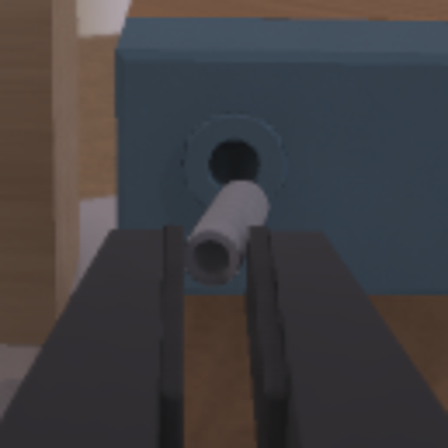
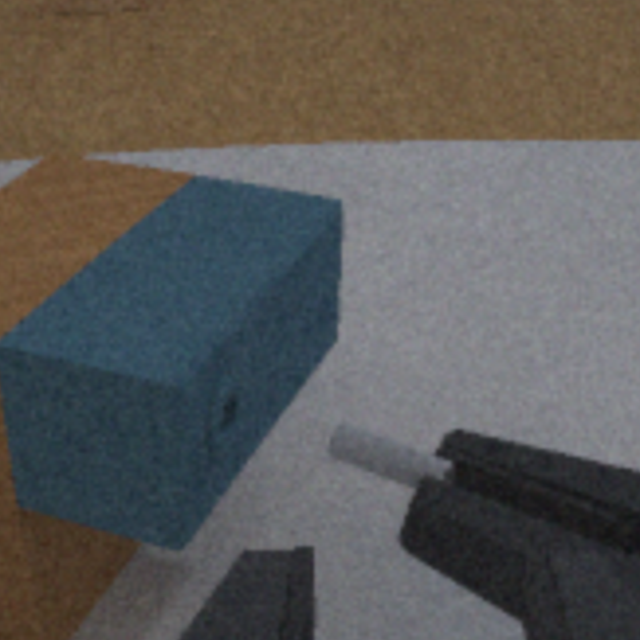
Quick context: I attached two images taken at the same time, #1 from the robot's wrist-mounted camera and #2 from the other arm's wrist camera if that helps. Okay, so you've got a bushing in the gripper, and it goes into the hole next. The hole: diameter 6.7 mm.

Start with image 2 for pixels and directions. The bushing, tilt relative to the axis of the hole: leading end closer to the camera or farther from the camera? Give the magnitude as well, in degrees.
Farther, 10 degrees

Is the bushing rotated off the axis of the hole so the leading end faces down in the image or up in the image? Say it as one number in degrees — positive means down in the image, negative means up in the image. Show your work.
Leading end at x=338, y=440
20 mm back along its center line: x=446, y=481
If it were straight, that would be at x=456, y=468
The difference has a component of 14.6 px down in the image
At about 6.29 px/mm, that's 14.6 / 6.29 = 2.3 mm
Its rear end leans asin(2.3 / 20) = 7° that way, so its leading end points up in the image
So: -7

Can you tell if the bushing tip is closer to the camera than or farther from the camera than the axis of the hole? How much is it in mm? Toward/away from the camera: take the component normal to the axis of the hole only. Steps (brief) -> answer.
Image 2: leading end at x=338, y=440, hole at x=229, y=415
Image 1: leading end at x=242, y=205, hole at x=234, y=165
Let g be the gap along the axis, d the offset away from image 2's camera, and s the offset downward in image 2
s ≈ -0.1 mm
In image 2 it looks 18.1 mm out along the axis: 0.94 g + 0.35 d = 18.1
In image 1 it looks 0.2 mm across the axis (right is positive): 0.68 d - 0.73 s = 0.2
Solving: g = 19.2 mm, d = 0.2 mm
So: Farther, 0.2 mm

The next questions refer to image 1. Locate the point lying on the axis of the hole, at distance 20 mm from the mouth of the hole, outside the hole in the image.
x=241, y=208

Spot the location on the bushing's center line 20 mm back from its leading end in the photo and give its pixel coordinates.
x=211, y=258

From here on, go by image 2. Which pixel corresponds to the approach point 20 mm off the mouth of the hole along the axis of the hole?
x=342, y=442

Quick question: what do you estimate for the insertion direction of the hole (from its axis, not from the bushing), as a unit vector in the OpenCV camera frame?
[-0.95, -0.24, 0.21]

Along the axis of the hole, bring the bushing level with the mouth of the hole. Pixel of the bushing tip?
x=230, y=414

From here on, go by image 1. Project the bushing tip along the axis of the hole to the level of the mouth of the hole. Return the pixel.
x=235, y=165
